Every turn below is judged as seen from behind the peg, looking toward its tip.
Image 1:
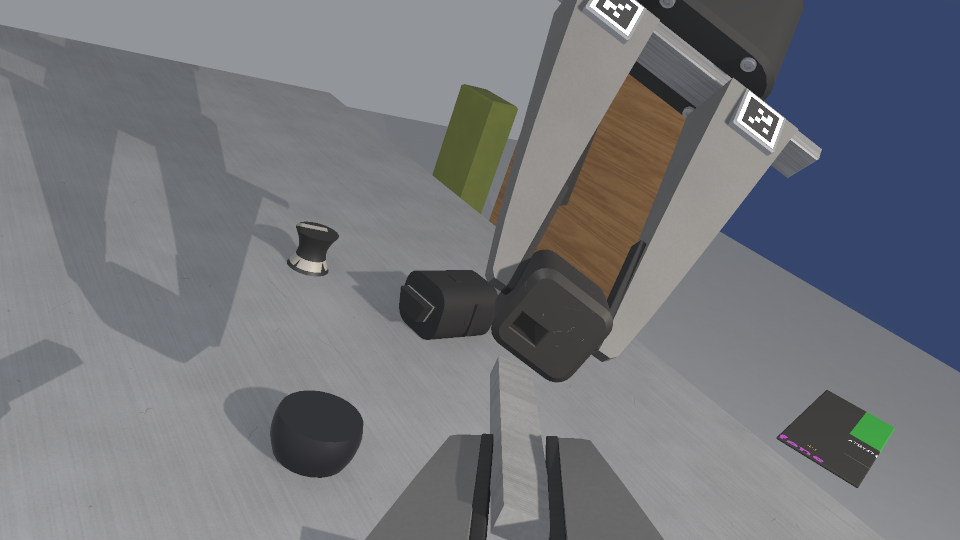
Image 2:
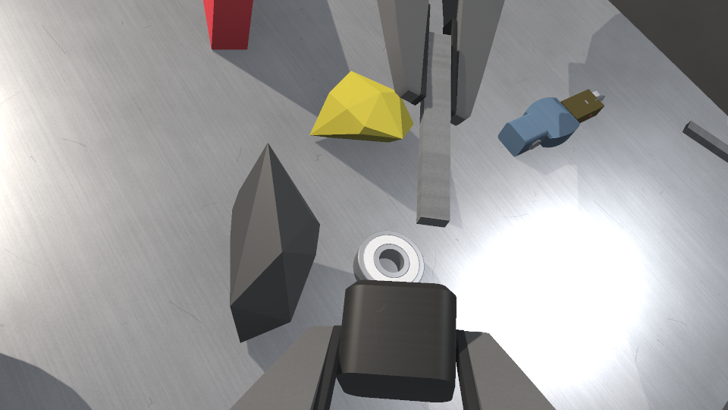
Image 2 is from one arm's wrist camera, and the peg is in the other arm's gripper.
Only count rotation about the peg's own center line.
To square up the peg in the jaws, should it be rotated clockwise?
No
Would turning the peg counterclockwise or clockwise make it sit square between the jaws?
Counterclockwise
